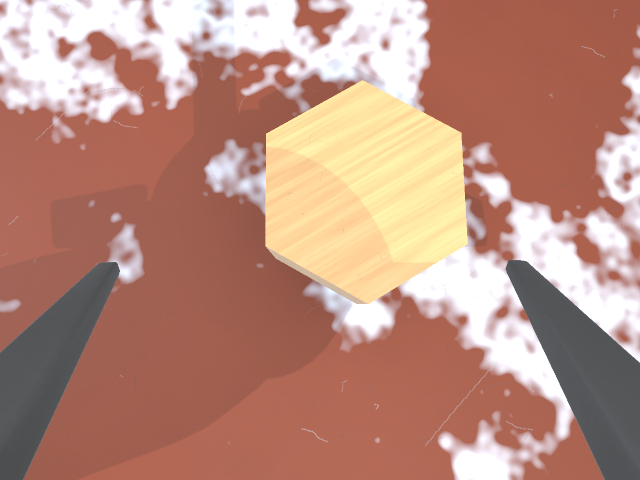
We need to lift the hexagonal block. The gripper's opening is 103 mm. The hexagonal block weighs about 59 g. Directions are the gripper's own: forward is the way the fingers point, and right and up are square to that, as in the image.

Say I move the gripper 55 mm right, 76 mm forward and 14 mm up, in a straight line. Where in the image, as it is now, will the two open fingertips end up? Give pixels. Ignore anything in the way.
[322, 108] and [590, 108]

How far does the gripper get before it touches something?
About 65 mm

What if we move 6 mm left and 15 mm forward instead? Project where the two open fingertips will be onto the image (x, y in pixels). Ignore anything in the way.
[116, 232] and [470, 230]

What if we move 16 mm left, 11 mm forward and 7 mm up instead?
[66, 220] and [442, 218]

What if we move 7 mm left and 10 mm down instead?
[101, 295] and [471, 293]

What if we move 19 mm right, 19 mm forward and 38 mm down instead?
[221, 313] and [515, 311]
